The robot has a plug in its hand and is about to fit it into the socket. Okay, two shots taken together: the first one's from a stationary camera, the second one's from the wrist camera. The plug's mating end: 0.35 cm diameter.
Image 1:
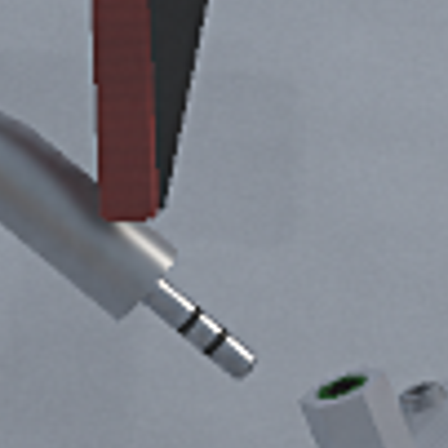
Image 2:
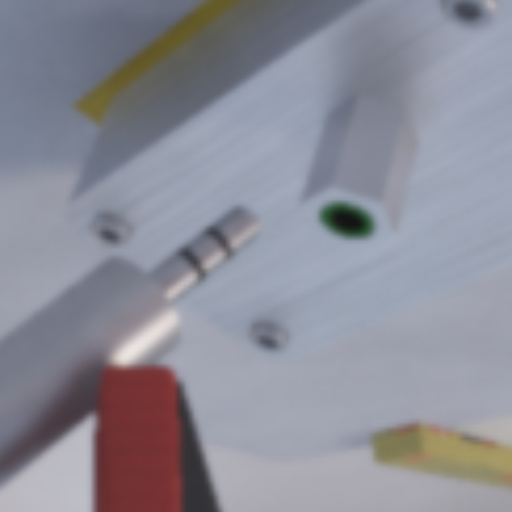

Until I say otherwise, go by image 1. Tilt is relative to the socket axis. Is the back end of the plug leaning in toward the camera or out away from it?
away
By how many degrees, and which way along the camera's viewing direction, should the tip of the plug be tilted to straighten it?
6.1° away from the camera
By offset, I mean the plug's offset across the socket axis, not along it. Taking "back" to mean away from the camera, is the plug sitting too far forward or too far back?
too far back
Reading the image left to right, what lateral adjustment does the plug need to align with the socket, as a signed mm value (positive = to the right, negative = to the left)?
+8 mm
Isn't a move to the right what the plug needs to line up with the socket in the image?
Yes
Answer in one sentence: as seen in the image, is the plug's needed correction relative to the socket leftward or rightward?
Its needed correction is rightward.
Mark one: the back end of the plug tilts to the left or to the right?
left
